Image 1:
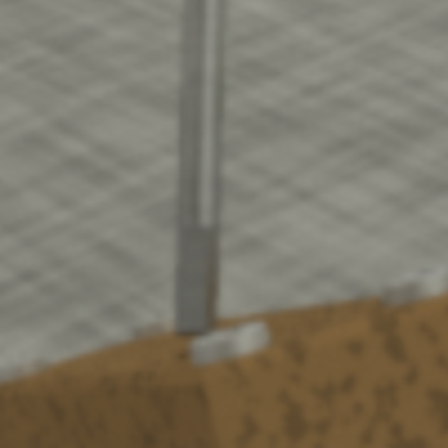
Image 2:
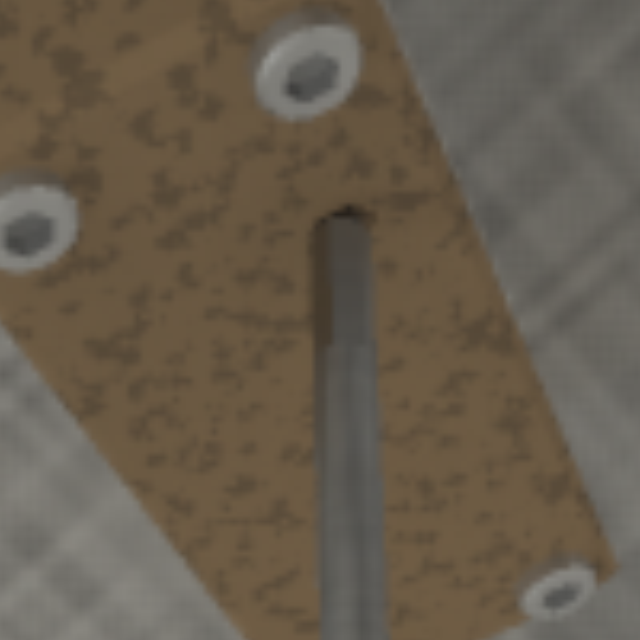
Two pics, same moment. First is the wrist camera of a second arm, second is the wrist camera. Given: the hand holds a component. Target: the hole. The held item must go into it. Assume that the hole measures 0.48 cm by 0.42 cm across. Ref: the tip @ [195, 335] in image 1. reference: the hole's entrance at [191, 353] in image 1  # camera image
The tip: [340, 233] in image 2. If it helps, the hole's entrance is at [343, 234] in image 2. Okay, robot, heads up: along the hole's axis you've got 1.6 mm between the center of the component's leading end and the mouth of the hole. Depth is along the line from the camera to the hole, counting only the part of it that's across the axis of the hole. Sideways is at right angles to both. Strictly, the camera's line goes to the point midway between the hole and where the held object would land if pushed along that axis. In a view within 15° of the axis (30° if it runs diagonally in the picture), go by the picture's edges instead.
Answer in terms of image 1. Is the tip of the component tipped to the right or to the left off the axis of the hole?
left
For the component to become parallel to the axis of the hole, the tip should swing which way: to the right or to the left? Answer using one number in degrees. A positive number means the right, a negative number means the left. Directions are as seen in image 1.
+17
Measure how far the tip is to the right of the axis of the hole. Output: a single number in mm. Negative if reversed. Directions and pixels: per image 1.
+0.8
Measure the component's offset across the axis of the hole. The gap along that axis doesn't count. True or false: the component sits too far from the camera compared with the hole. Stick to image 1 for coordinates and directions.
False
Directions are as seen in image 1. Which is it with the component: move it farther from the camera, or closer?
Move it farther from the camera, 1.8 mm.
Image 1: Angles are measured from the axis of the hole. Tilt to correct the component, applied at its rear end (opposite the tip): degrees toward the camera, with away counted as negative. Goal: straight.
6°
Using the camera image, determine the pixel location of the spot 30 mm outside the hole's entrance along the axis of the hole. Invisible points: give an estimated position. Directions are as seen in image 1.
[103, 45]
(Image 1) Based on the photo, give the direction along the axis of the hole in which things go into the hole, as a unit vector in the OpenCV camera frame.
[0.27, 0.95, 0.17]
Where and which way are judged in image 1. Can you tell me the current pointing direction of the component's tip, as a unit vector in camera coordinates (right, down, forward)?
[-0.03, 1.00, 0.07]
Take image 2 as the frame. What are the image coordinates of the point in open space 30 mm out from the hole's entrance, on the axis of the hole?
[512, 590]
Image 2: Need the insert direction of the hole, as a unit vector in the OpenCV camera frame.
[-0.30, -0.82, 0.48]
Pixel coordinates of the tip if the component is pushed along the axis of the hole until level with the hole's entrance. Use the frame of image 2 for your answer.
[332, 216]
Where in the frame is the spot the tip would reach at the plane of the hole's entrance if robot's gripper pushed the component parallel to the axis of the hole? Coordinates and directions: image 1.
[200, 352]
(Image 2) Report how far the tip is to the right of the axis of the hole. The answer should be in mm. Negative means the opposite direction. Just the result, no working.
-0.1
